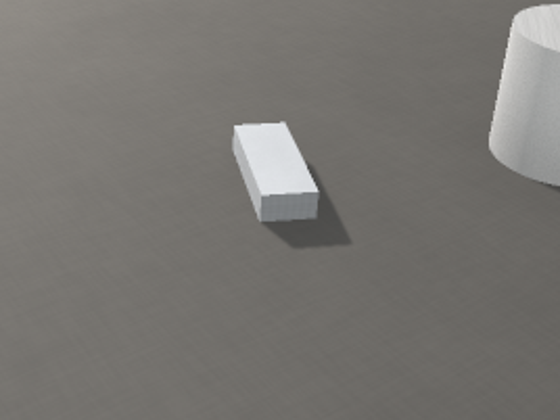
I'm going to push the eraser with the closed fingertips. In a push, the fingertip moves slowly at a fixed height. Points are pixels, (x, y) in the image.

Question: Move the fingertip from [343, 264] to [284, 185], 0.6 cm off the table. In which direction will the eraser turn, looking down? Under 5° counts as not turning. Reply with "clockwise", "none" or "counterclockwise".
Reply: none
